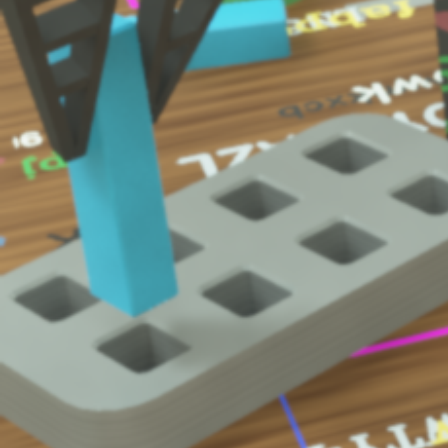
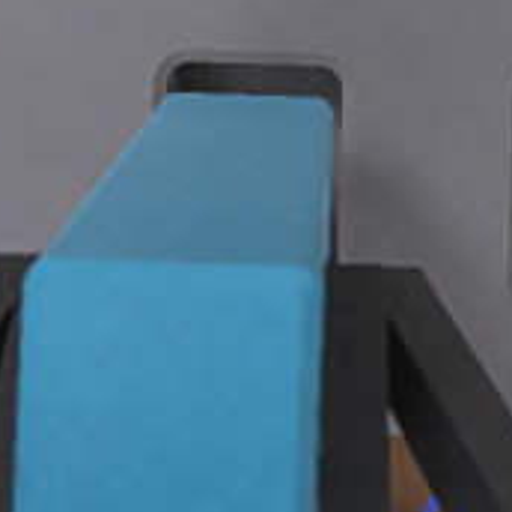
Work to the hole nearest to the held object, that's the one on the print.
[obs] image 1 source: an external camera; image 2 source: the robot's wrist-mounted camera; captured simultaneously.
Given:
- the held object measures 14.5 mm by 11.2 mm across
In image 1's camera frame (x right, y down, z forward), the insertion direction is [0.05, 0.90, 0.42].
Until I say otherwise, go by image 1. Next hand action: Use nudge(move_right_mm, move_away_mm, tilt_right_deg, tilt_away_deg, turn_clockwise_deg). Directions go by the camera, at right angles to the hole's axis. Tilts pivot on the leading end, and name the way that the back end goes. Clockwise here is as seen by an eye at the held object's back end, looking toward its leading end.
nudge(-0.1, 0.1, 0, 0, 0)
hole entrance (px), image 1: (143, 344)
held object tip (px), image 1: (135, 295)
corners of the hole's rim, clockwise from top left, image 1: (92, 344), (145, 317), (193, 344), (140, 372)
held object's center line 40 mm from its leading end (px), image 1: (103, 110)
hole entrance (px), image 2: (251, 179)
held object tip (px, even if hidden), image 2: (243, 207)
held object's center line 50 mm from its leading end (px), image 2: (182, 408)
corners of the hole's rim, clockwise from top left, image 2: (166, 61), (343, 67), (336, 298), (157, 291)
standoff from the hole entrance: 11.2 mm
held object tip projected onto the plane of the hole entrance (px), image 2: (251, 181)
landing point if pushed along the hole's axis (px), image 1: (143, 344)
